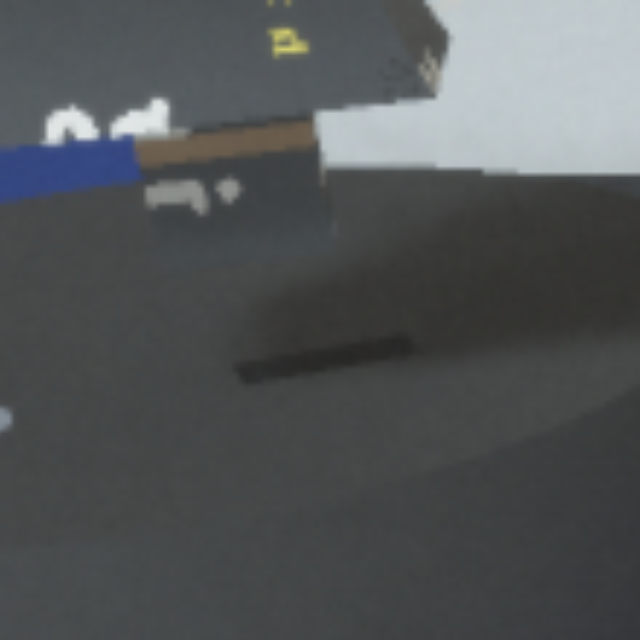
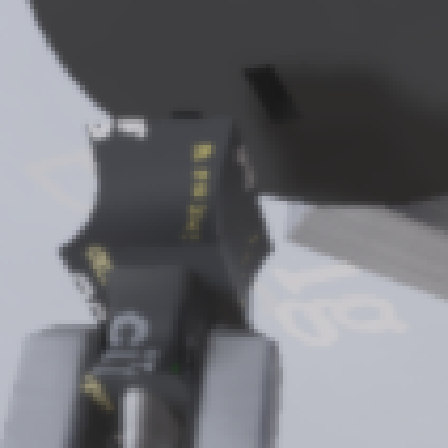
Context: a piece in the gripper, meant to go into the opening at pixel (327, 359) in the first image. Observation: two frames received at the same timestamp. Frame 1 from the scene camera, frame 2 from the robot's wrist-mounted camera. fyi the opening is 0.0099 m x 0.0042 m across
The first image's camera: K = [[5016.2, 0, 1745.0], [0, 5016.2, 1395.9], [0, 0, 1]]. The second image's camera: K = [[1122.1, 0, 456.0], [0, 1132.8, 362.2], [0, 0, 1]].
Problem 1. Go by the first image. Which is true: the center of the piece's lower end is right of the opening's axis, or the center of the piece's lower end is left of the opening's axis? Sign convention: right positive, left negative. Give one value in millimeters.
-3
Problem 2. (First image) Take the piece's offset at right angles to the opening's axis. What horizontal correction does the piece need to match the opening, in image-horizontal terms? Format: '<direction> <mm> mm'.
right 3 mm
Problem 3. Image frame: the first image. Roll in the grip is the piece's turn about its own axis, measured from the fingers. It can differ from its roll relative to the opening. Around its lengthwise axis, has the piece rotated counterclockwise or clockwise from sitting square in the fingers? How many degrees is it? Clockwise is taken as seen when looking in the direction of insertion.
5° counterclockwise
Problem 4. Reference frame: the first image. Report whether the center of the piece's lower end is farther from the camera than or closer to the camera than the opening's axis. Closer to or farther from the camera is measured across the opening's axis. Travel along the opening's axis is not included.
Closer
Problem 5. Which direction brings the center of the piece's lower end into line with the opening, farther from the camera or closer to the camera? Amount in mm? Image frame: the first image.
8 mm farther
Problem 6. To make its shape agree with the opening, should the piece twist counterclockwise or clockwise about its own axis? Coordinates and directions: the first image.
Counterclockwise
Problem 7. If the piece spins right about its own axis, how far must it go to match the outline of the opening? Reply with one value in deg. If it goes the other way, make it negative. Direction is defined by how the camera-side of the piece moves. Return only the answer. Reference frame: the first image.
14
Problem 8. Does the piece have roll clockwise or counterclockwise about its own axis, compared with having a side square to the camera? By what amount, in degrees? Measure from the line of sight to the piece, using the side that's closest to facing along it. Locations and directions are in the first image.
7° clockwise
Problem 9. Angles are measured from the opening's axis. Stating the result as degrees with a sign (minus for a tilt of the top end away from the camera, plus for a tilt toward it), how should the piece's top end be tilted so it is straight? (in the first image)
+3°
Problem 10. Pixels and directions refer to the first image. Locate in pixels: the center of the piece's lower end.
(251, 255)
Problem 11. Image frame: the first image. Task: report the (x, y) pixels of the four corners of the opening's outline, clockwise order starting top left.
(231, 365), (407, 333), (422, 353), (244, 385)
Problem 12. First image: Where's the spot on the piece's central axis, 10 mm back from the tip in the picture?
(211, 67)
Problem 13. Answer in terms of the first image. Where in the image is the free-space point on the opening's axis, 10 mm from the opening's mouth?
(291, 183)
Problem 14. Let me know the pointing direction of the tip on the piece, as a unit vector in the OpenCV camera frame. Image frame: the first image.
[0.08, 0.89, 0.45]
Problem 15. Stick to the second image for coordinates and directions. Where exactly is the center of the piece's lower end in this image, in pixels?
(195, 136)
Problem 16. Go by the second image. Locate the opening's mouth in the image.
(272, 95)
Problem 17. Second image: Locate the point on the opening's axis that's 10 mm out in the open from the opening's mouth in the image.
(262, 155)
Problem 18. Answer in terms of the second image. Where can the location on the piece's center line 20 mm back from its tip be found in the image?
(175, 269)
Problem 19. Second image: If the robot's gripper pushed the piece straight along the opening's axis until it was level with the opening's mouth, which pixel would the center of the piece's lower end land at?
(206, 84)
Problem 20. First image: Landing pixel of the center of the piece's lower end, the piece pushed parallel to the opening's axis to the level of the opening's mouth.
(283, 409)
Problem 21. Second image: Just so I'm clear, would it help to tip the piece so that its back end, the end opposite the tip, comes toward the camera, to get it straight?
No
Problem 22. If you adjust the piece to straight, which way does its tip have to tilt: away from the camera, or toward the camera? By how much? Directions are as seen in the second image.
Toward the camera, 2 degrees
